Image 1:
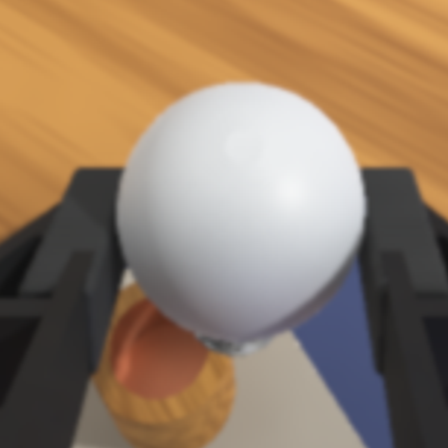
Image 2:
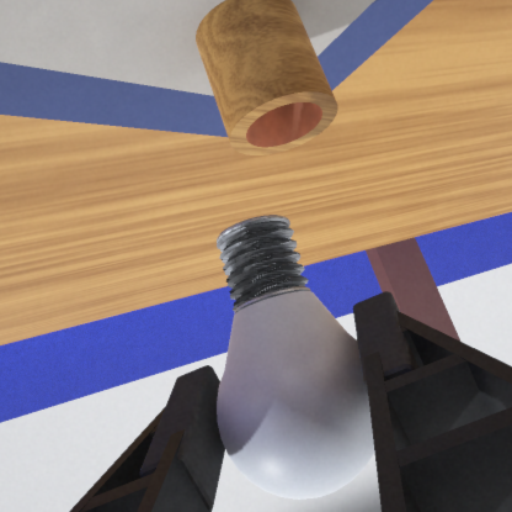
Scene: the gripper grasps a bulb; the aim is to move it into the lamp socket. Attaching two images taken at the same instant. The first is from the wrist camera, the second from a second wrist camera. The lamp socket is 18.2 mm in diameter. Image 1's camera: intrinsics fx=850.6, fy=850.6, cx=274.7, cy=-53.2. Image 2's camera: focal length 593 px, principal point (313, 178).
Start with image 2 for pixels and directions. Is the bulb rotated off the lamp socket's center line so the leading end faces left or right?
Right
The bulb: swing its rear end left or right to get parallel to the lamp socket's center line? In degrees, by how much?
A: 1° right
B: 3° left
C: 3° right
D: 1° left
C
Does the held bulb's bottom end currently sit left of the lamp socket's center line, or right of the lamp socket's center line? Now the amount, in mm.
Left, 14.4 mm
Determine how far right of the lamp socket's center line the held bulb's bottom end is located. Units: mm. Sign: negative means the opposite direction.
-14.4
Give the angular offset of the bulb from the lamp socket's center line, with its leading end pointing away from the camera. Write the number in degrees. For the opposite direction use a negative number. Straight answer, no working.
0
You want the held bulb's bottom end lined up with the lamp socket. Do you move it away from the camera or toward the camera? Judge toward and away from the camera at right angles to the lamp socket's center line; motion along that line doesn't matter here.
Toward
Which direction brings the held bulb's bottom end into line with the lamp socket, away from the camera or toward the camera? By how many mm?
Toward, 3.0 mm
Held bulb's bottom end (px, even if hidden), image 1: (236, 304)
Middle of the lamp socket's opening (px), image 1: (159, 344)
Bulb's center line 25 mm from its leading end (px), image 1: (239, 242)
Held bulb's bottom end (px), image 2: (253, 229)
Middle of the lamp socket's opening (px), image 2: (284, 125)
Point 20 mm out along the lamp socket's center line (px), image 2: (314, 204)
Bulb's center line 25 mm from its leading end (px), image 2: (284, 343)
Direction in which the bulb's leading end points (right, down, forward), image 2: [-0.29, -0.89, 0.36]
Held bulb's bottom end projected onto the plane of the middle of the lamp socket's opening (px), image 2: (227, 152)
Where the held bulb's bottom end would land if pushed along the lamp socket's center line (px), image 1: (240, 342)
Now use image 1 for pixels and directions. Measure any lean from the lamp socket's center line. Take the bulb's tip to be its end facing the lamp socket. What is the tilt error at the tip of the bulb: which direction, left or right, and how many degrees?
Left, 3°
